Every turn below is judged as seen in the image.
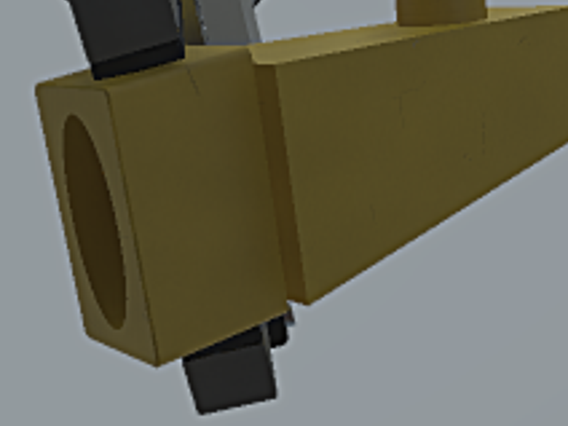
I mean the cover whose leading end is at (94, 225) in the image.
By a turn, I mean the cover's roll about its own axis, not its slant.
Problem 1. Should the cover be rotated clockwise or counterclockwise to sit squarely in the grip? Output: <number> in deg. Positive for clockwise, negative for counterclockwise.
2

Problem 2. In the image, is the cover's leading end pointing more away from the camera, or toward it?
Toward
